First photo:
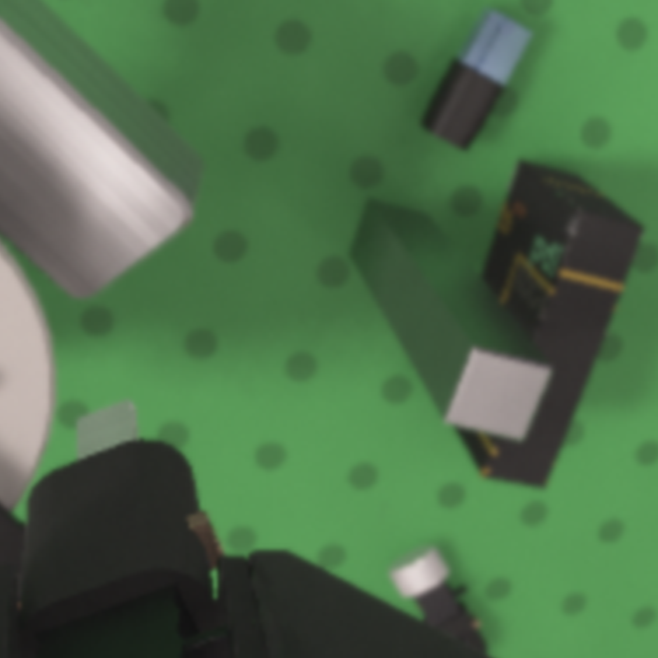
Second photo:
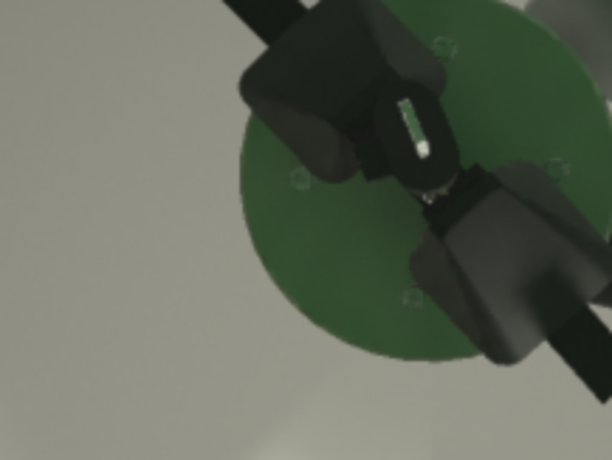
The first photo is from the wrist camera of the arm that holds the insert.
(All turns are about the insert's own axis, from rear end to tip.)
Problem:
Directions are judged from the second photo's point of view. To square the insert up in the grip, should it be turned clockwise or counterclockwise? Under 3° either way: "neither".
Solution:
Counterclockwise

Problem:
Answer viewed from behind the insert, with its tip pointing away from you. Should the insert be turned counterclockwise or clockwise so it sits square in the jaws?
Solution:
Clockwise

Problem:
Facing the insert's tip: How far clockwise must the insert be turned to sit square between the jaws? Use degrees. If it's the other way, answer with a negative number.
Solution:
-21

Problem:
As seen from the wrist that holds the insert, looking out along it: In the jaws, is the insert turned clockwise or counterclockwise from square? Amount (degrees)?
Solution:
21° counterclockwise
